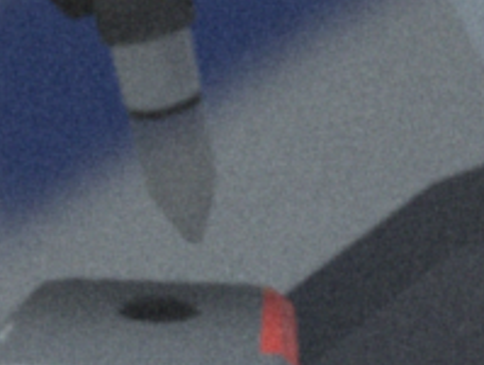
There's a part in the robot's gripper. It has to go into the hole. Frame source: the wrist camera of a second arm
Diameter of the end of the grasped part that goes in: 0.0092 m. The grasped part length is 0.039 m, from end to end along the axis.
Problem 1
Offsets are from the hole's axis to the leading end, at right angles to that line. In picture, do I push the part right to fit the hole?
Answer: No
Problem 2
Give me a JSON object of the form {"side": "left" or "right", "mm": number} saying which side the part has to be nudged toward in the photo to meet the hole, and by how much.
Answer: {"side": "left", "mm": 4.6}
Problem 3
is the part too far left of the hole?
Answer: no
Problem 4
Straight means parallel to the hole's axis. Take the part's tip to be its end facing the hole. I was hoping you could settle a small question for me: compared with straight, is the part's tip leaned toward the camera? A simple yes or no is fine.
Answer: No
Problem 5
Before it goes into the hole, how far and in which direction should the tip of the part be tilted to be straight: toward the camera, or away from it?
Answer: 15° toward the camera
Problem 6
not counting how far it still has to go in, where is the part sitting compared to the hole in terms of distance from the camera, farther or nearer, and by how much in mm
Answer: farther, 3.3 mm
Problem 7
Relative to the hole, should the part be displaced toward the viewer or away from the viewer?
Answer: Toward the viewer
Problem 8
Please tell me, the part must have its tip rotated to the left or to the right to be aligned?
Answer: To the left.
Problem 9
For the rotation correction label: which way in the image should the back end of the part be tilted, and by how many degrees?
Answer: Right, 12°
